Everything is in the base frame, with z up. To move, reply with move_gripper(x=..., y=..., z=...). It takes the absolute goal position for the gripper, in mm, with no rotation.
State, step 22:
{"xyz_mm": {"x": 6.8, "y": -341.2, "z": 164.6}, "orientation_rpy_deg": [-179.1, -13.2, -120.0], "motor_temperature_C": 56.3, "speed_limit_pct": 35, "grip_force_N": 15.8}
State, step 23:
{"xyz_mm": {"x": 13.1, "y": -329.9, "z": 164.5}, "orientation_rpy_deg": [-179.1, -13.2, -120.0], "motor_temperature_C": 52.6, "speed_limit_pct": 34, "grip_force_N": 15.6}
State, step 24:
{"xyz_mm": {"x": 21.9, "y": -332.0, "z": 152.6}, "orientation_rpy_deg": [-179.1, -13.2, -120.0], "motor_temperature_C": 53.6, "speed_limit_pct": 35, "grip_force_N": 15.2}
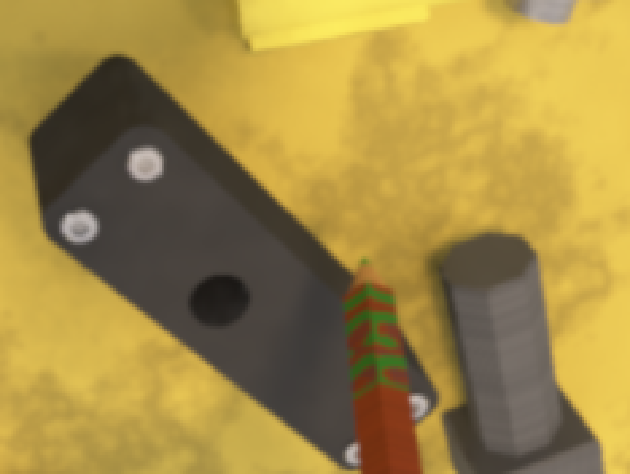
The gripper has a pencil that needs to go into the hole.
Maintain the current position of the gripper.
move_gripper(x=21.9, y=-332.0, z=152.6)

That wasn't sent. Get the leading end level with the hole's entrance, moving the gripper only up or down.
move_gripper(x=21.9, y=-332.0, z=138.8)
